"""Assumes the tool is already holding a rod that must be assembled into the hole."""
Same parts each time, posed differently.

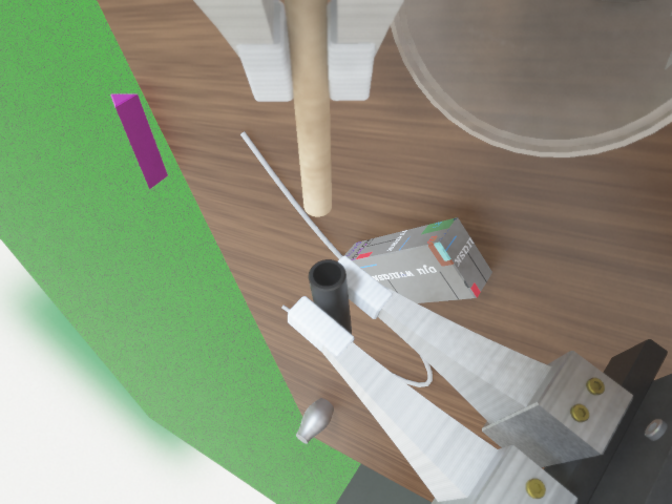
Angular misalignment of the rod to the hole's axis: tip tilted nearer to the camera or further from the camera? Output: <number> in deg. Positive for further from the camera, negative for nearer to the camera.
2

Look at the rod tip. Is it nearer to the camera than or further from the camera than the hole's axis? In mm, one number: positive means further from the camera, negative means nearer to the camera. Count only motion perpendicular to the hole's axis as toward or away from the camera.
5

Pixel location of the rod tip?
(318, 205)

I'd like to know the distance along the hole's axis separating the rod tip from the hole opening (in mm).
22 mm

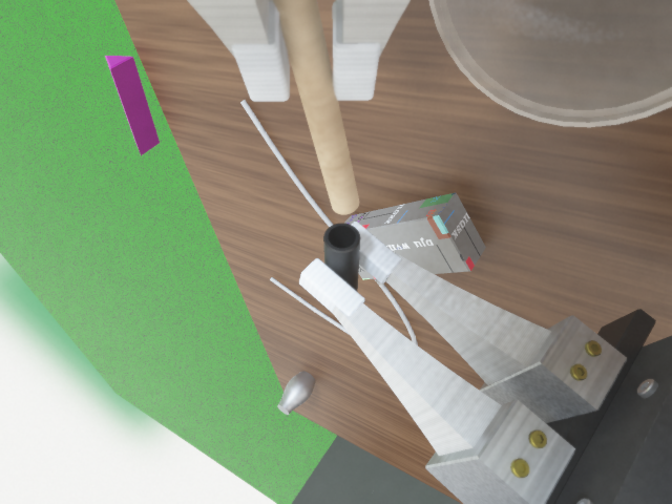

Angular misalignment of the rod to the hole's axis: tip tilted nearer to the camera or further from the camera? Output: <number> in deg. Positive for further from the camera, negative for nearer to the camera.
1

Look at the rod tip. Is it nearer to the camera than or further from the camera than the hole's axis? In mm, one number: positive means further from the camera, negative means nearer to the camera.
-5

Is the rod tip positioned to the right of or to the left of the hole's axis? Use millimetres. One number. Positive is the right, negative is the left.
1

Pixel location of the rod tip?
(345, 203)

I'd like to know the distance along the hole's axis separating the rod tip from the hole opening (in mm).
20 mm

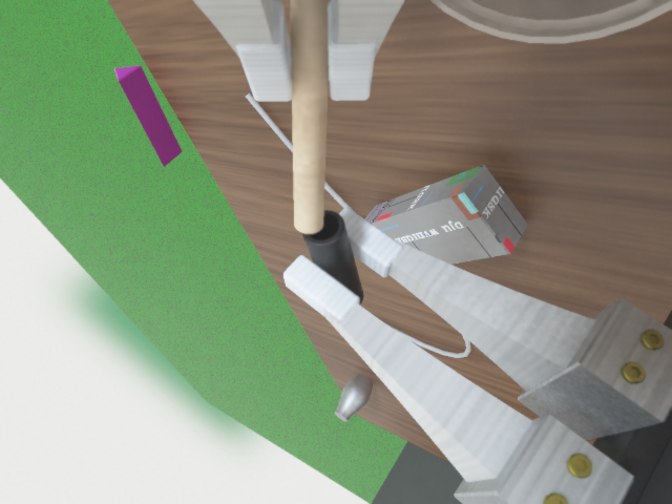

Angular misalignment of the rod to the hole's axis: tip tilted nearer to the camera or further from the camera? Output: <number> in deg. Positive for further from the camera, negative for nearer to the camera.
-8

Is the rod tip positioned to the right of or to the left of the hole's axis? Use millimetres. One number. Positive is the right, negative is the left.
-3

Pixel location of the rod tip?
(308, 223)

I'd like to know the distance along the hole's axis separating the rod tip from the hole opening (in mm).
2 mm

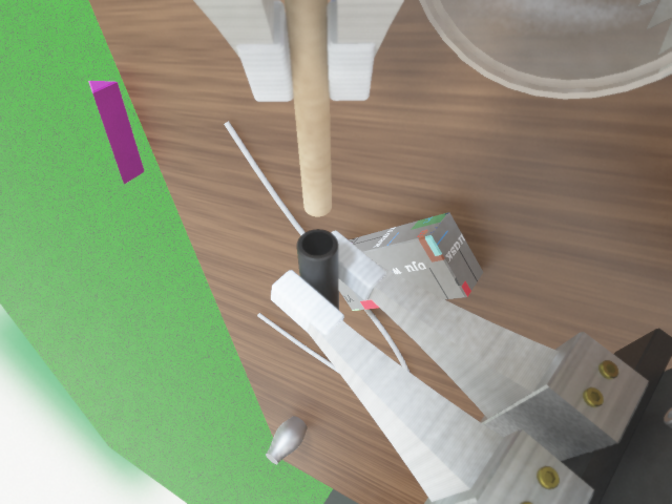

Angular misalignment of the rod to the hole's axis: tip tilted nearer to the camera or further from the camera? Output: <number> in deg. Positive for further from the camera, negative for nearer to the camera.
5

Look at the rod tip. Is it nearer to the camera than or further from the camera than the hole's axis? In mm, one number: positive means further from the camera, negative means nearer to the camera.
5

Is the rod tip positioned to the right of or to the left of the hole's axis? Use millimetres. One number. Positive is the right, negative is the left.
1

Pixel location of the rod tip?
(318, 205)

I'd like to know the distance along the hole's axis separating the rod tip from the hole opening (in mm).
8 mm

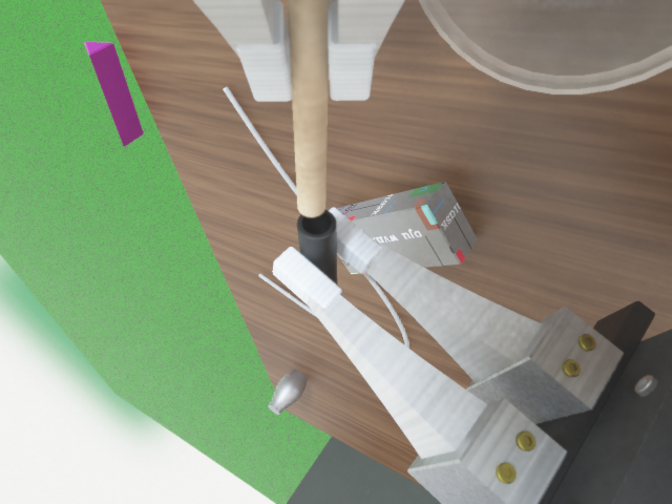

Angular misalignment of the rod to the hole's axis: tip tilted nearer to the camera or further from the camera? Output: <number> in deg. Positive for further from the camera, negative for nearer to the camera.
0

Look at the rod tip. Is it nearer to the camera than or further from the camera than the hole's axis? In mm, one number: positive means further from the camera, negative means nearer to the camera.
-2

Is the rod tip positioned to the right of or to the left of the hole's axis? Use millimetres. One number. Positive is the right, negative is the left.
-1

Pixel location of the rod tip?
(311, 206)

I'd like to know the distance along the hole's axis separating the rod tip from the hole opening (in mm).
9 mm

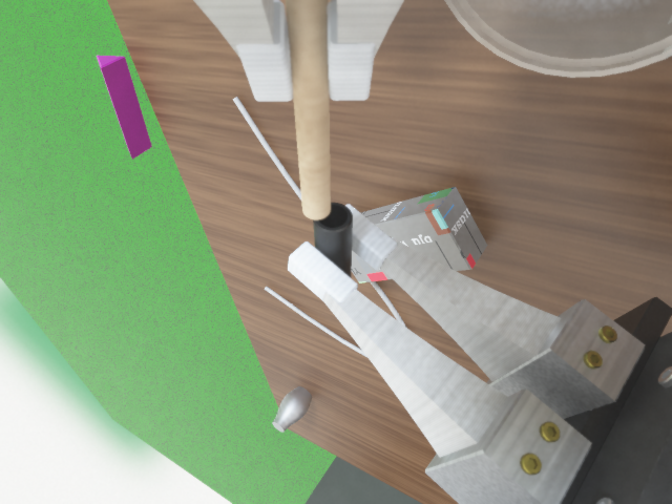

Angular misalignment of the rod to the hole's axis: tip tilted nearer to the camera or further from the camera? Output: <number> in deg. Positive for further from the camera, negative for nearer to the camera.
1

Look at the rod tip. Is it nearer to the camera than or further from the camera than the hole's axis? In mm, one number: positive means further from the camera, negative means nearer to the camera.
-5

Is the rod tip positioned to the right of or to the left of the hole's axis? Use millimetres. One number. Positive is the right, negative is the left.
-4

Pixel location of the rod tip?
(316, 208)

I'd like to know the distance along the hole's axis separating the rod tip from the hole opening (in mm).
8 mm

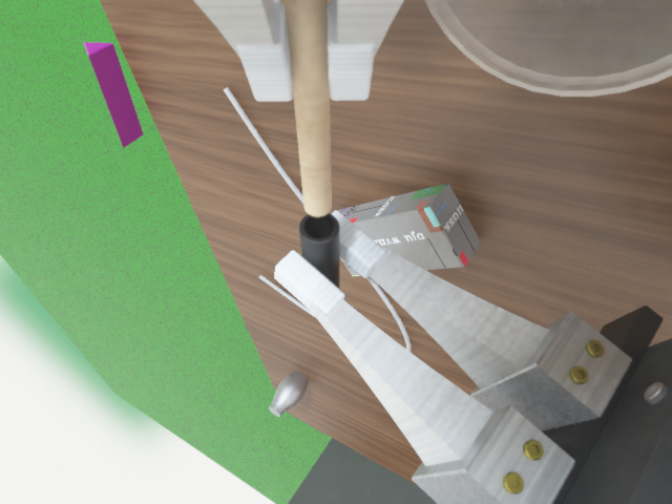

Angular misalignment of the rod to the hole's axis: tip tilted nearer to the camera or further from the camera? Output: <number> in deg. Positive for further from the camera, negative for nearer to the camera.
0

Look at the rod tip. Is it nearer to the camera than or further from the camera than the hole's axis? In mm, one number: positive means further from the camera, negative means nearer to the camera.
0

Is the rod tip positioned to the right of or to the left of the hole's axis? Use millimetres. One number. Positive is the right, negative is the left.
0

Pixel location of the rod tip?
(318, 205)

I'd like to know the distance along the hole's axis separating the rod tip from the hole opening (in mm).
8 mm

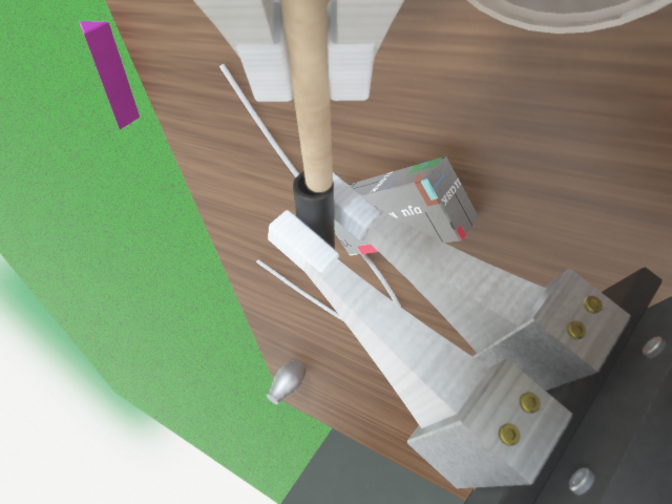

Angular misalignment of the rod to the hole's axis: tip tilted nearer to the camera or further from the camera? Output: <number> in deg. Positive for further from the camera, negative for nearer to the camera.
14

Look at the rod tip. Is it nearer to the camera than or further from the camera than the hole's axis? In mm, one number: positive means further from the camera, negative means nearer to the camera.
0

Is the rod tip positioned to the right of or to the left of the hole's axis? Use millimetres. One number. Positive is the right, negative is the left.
2

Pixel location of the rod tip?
(319, 180)

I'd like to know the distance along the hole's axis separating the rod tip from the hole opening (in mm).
1 mm
